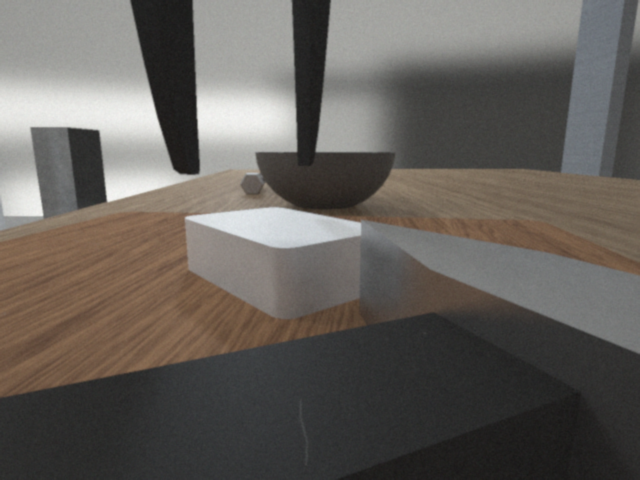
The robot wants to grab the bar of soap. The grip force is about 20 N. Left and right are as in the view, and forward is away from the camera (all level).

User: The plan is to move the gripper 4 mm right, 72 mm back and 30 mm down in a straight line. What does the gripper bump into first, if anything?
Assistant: The bar of soap
